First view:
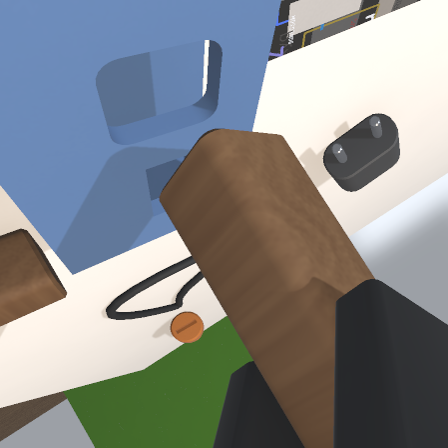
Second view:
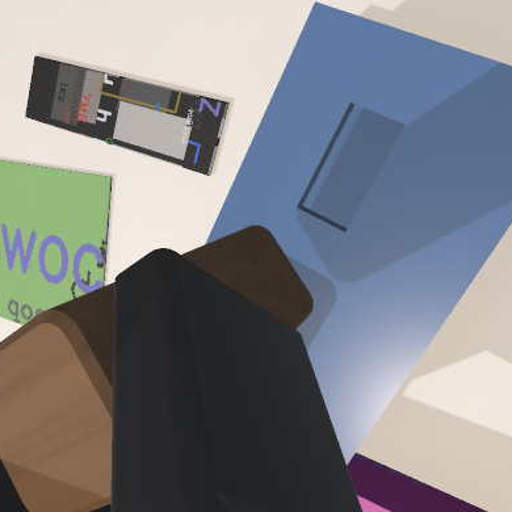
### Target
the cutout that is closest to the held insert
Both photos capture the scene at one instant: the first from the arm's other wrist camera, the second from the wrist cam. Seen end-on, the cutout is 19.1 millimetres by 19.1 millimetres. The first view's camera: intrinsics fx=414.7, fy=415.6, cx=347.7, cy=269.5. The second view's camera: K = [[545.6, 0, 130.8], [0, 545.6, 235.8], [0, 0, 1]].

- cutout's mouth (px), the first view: (165, 96)
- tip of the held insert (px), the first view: (221, 164)
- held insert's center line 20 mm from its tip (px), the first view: (282, 262)
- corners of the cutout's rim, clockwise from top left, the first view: (90, 64), (224, 35), (216, 117), (113, 150)
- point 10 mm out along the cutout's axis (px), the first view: (198, 146)
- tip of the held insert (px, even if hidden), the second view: (249, 286)
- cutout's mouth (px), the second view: (276, 301)
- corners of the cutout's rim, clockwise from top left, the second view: (255, 237), (344, 287), (297, 366), (217, 314)
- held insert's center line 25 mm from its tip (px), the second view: (188, 328)
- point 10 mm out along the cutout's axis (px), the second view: (258, 314)
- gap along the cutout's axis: 12 mm
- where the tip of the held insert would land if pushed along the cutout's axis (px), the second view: (271, 274)
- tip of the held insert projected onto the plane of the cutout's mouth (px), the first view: (185, 109)
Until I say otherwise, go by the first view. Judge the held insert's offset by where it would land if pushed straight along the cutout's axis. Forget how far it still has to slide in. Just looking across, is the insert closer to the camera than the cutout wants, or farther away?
farther away
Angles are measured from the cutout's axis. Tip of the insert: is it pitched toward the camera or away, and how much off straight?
Away, 1.6°
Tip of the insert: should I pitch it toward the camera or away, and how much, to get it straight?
Toward, 1.6°
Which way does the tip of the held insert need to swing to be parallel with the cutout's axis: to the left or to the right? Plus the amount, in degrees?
0.9° left
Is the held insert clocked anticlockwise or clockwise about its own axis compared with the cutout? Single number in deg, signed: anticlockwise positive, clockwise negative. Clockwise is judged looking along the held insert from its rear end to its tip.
-30.4
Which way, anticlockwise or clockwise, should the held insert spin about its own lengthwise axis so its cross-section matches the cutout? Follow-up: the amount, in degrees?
30.4° anticlockwise
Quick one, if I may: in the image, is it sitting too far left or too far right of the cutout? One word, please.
right
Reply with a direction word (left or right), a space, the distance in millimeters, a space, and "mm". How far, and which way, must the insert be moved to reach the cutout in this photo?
left 2 mm
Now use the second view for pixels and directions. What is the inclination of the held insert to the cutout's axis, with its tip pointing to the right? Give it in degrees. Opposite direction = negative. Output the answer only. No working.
-0.8
